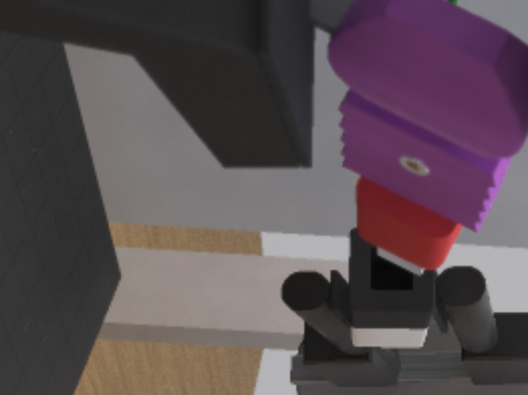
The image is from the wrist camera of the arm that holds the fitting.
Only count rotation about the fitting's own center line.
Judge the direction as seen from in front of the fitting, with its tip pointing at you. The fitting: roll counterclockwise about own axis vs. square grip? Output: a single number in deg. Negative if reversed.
26
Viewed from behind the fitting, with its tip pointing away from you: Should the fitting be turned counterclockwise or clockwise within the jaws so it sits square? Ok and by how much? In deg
Counterclockwise, 26°
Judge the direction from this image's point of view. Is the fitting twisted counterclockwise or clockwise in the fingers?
Clockwise
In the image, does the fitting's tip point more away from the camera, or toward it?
Away
